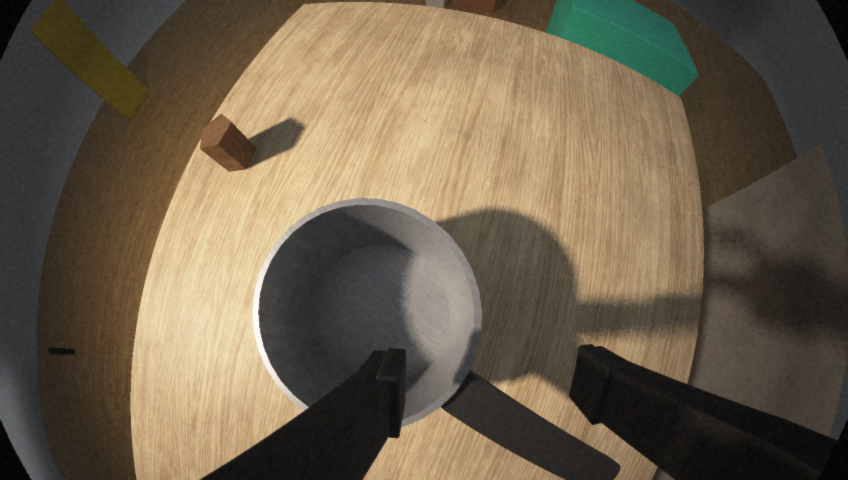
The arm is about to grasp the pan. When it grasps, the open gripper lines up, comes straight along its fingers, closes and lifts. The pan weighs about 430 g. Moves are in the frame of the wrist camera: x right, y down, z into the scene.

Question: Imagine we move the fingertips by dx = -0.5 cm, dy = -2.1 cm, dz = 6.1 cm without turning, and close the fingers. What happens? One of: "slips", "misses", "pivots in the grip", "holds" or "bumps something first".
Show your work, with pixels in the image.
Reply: Open fingertips: [402, 293] and [518, 295]
Their height above the table: 2.9 cm
Way in: clear.
The fingers overlap it by 3.6 cm from their tips.
Width at the pads: 1.1 cm
Once gripped, the pads press on it about 15° from head-on.
Weight: about 430 g
Center of mass: [384, 324]
The pads can hold that.
Answer: holds

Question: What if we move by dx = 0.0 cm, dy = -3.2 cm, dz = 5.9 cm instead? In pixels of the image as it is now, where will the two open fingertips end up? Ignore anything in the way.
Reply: [411, 274] and [529, 276]

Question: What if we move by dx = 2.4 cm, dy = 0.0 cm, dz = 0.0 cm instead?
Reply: [470, 376] and [619, 362]

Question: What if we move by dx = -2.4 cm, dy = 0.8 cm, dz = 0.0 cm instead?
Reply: [344, 391] and [516, 397]
